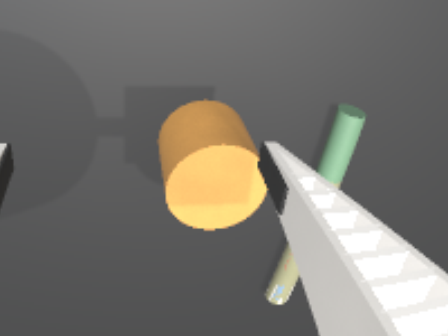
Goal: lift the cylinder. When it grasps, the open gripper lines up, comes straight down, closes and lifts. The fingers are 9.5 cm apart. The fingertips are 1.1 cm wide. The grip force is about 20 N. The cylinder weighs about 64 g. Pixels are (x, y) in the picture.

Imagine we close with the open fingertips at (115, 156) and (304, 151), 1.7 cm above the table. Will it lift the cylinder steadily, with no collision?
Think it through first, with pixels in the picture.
Way in: clear.
The fingers overlap it by 2.6 cm from their tips.
Width at the pads: 4.5 cm
Once gripped, the pads press on it head-on.
Weight: about 64 g
Center of mass: (209, 163), 0.1 cm horizontally from the middle of where it's gripped
The pads can hold that.
Answer: Yes
